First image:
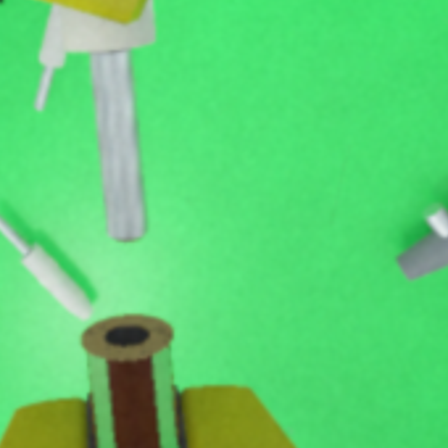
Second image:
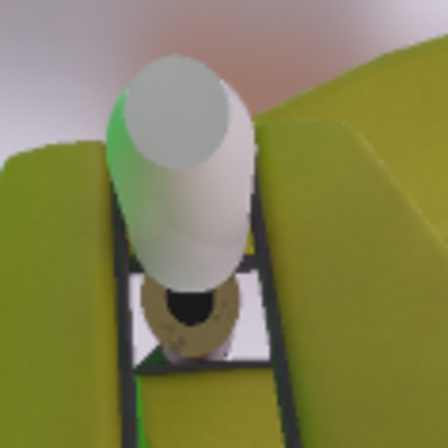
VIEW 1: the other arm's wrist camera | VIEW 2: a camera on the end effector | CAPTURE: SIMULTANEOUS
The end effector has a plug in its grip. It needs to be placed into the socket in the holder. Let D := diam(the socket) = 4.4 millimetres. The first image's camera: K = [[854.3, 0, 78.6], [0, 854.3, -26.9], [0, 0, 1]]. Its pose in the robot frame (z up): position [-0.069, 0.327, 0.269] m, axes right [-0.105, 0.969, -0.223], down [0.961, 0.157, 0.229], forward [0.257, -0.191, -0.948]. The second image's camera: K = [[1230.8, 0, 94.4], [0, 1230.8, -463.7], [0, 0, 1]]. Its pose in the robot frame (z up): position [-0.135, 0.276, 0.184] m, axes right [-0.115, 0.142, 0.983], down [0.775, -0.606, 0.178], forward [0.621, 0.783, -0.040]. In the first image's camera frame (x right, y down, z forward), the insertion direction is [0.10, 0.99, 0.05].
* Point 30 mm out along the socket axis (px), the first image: (95, 17)

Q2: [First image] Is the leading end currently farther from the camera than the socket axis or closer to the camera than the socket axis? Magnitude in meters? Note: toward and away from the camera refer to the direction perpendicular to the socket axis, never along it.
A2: 0.0005 m closer
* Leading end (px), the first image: (128, 237)
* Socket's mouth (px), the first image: (127, 336)
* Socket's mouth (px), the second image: (190, 296)

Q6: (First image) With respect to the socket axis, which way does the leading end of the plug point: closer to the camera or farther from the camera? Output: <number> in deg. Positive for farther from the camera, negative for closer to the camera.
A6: 0
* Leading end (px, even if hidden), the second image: (192, 265)
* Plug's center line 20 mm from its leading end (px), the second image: (187, 219)

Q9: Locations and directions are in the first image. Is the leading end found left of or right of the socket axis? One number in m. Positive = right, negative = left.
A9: +0.0010

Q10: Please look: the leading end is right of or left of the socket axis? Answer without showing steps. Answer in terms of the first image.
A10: Right
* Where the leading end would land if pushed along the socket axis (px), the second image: (194, 283)
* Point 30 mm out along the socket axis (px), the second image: (182, 234)
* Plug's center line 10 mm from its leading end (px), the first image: (118, 130)
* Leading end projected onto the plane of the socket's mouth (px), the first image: (138, 337)

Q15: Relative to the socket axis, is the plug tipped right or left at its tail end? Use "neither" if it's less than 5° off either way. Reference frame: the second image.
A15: neither

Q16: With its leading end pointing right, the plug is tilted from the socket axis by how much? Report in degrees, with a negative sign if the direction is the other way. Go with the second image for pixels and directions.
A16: 0
